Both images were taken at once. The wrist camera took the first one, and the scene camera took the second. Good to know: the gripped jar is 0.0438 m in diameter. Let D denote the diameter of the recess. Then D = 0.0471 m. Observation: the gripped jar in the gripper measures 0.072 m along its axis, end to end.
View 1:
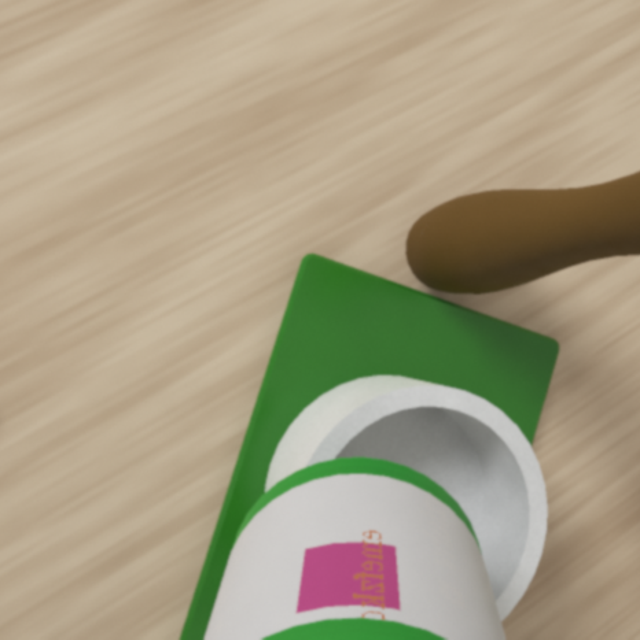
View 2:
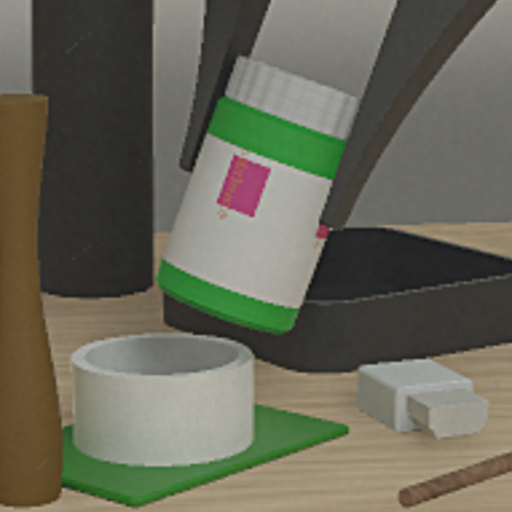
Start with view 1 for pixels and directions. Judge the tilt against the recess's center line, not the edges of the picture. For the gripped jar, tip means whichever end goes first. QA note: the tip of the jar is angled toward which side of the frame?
Right
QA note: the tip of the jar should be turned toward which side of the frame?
Left
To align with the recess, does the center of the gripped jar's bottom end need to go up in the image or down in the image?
up
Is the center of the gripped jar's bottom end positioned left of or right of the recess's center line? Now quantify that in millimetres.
left, 19 mm
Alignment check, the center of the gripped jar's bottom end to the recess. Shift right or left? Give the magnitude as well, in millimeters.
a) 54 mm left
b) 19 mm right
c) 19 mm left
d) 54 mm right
b
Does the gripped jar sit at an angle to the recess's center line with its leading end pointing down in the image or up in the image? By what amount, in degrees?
up, 13°
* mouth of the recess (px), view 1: (425, 523)
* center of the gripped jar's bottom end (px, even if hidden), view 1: (356, 568)
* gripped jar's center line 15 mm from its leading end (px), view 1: (356, 618)
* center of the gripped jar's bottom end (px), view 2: (221, 309)
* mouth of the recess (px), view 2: (161, 355)
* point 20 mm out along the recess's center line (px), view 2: (160, 290)
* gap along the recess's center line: 15 mm
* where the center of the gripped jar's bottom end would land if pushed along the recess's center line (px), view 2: (221, 358)
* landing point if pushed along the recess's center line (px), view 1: (334, 544)
